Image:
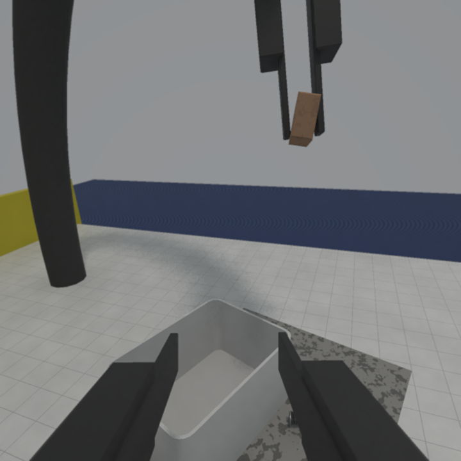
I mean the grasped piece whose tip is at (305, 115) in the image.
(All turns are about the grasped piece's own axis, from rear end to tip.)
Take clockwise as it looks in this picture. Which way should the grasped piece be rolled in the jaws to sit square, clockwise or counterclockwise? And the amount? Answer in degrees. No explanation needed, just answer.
Counterclockwise, 15 deg
